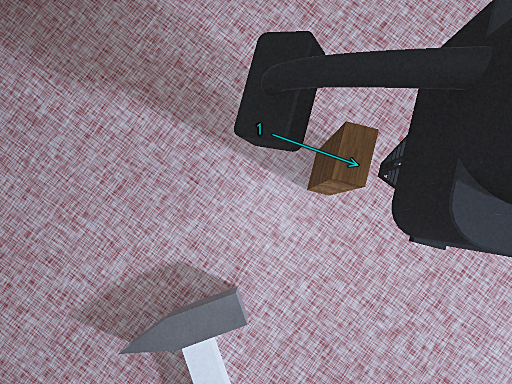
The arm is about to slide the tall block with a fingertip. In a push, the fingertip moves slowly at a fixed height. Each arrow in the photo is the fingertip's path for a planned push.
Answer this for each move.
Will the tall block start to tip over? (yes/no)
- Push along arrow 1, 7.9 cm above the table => yes
